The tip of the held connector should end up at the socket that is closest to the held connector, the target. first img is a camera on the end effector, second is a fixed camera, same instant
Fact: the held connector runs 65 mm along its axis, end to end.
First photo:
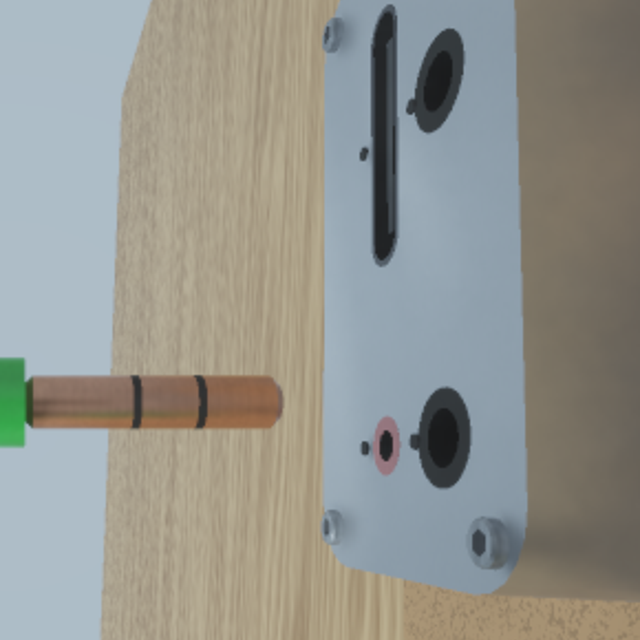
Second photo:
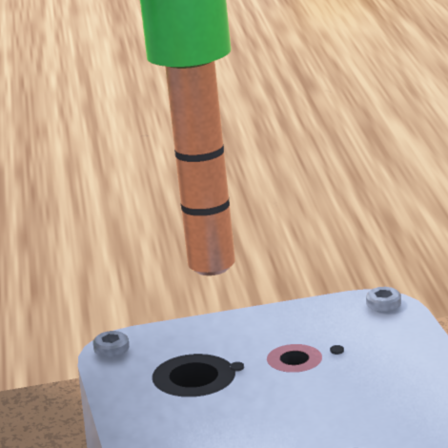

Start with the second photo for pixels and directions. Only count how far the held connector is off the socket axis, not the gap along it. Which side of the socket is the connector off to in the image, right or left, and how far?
Right, 4 mm

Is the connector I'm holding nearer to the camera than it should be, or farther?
It's nearer than it should be.

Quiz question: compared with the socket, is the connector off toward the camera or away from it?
Toward it

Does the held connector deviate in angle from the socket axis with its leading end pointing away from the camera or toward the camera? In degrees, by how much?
Toward, 2 degrees

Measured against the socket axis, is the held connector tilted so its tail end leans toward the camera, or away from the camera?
Away

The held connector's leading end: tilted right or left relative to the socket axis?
Right

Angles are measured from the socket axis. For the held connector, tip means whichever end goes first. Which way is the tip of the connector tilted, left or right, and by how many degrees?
Right, 2 degrees
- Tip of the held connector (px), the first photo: [276, 402]
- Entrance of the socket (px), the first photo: [443, 437]
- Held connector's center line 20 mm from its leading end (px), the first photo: [108, 402]
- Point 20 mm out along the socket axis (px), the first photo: [266, 430]
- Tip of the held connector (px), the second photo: [212, 268]
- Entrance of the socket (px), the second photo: [193, 375]
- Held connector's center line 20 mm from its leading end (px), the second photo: [196, 127]
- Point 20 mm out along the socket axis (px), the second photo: [183, 246]
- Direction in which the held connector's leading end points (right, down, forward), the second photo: [0.11, 0.92, 0.37]
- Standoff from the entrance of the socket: 18 mm
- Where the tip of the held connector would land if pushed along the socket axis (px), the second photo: [220, 384]
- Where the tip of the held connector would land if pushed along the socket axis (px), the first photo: [429, 408]

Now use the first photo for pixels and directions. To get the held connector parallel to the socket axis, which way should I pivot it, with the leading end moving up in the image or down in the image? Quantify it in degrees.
Down, 2 degrees

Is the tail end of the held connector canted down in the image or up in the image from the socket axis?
Down
